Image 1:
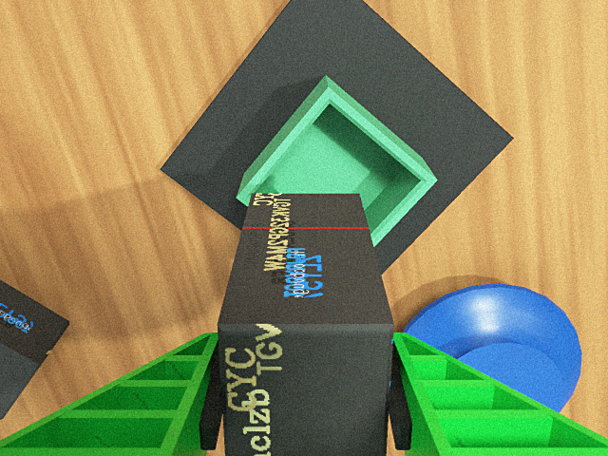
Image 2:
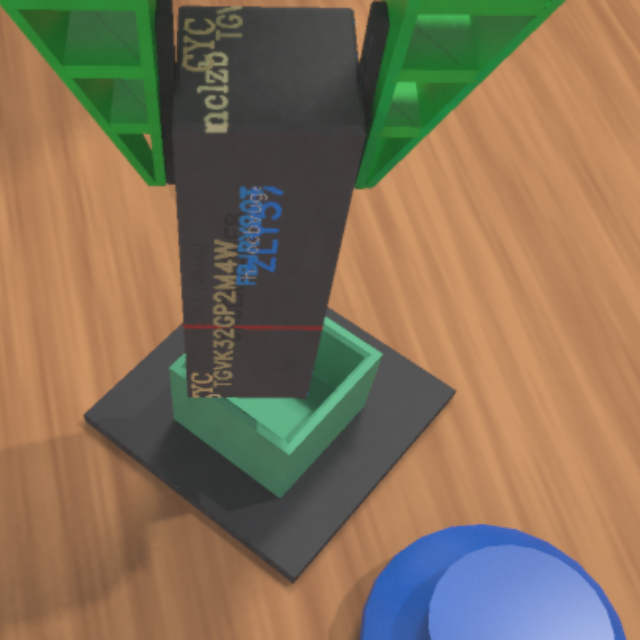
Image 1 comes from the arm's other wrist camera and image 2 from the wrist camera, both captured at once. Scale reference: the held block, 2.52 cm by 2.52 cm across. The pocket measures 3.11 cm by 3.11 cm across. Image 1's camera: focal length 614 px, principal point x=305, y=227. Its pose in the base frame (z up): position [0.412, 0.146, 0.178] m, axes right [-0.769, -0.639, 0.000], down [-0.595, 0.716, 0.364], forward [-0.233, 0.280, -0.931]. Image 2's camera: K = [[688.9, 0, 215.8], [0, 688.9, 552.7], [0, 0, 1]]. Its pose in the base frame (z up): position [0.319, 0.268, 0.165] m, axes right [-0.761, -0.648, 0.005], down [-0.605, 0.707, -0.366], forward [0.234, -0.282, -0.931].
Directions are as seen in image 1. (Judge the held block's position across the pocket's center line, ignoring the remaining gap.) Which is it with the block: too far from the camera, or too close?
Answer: Too far from the camera, 8.1 mm.

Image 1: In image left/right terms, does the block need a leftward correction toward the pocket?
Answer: No

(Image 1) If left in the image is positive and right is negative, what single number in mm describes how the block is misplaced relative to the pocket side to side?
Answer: +8.6 mm
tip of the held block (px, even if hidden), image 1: x=305, y=242
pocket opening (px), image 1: x=336, y=189
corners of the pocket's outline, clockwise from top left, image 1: x=329, y=103, x=421, y=181, x=342, y=266, x=251, y=196
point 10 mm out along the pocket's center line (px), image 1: x=338, y=201
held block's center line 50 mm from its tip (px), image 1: x=305, y=358
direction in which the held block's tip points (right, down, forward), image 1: [0.00, -0.36, 0.93]
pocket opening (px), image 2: x=276, y=360
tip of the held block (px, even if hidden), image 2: x=246, y=350
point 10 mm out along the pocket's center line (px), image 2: x=280, y=333
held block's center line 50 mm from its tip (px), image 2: x=262, y=138
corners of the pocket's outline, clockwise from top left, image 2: x=186, y=366, x=266, y=289, x=366, y=355, x=287, y=439
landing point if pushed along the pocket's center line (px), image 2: x=244, y=390
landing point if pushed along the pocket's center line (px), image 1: x=305, y=220
